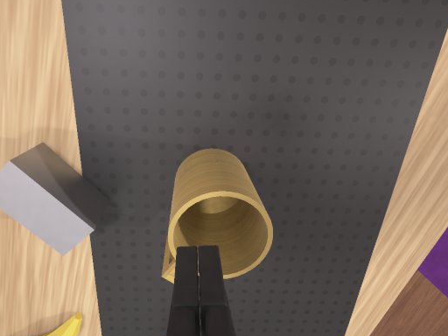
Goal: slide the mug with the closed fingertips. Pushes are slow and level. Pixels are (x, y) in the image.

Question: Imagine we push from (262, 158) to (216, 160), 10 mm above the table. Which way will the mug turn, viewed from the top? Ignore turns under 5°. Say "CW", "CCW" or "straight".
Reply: CCW
